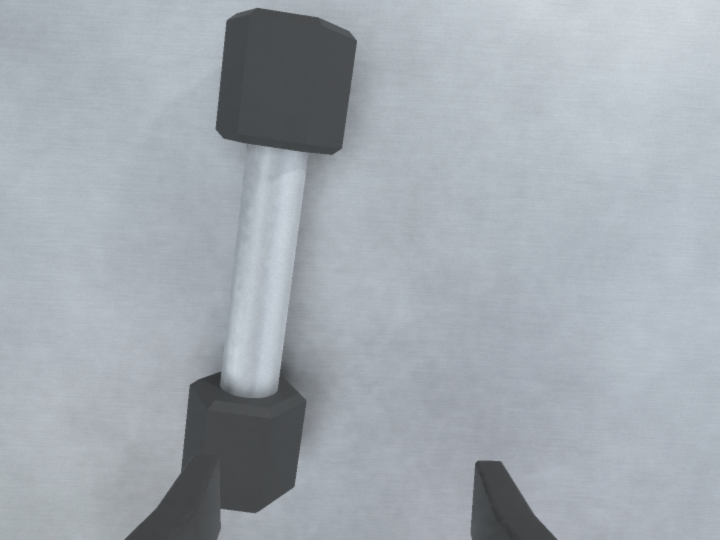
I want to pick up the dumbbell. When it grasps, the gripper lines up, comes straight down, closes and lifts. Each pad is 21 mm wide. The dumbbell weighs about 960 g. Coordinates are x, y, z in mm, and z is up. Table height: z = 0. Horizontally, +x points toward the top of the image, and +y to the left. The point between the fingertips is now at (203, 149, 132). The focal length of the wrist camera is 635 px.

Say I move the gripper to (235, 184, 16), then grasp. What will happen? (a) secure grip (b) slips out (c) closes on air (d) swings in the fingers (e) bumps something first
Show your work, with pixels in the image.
Open fingertips: (190, 268) and (340, 272)
Their height above the table: 16 mm
Way in: clear.
The fingers overlap it by 17 mm from their tips.
Width at the pads: 26 mm
Once gripped, the pads press on it about 5° from head-on.
Weight: about 960 g
Center of mass: (263, 271), 1 mm horizontally from the middle of where it's gripped
The pads can hold that.
Answer: a
